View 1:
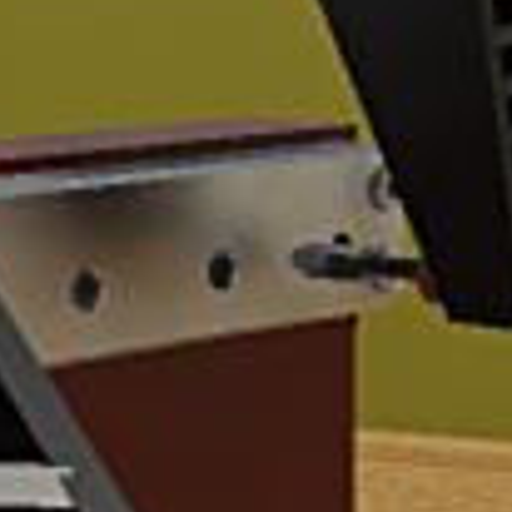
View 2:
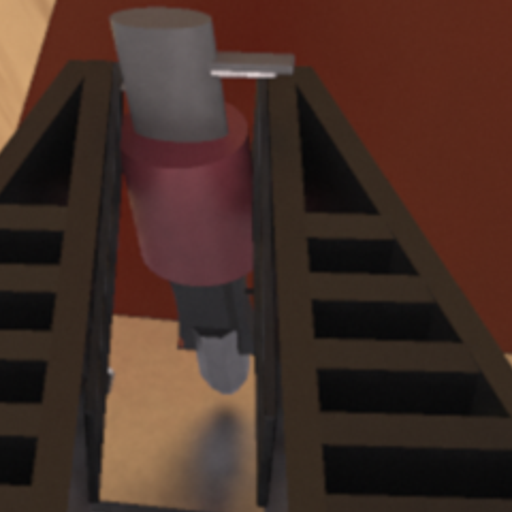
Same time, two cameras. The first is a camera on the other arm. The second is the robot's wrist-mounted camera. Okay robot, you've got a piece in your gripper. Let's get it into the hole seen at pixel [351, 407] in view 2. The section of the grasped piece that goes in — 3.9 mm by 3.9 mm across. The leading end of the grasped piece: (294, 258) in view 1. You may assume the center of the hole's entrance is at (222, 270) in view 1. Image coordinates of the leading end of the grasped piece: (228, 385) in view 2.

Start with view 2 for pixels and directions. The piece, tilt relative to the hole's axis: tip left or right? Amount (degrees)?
right, 7°
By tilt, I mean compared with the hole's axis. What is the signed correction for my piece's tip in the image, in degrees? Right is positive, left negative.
-7°
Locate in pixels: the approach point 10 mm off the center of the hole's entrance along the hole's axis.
(358, 334)
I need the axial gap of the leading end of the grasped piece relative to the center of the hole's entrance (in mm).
2.1 mm
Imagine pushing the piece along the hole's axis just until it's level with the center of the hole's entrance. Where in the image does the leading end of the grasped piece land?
(228, 400)
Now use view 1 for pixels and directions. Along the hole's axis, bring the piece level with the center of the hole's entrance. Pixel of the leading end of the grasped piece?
(278, 256)
